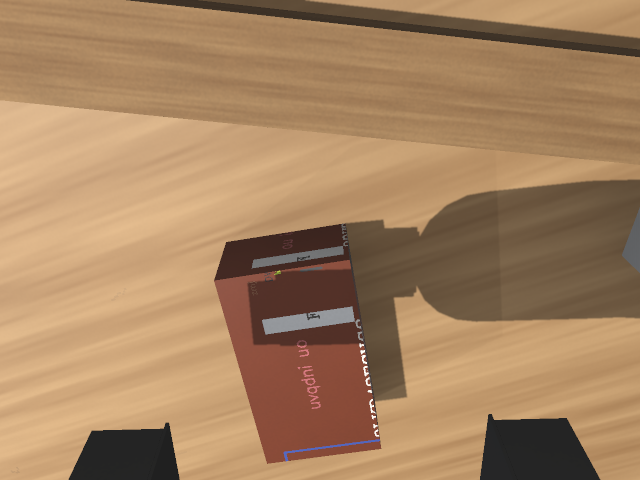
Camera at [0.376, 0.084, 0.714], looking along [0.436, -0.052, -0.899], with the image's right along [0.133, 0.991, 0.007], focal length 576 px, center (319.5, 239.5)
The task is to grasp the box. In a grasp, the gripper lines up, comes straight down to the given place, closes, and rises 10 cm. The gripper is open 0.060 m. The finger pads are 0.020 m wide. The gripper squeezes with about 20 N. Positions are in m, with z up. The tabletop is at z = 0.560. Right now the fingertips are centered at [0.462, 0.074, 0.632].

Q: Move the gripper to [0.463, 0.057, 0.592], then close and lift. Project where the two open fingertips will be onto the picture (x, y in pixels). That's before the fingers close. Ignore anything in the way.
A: [144, 350] and [375, 344]

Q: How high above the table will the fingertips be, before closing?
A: 0.032 m

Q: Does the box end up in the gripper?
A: No.
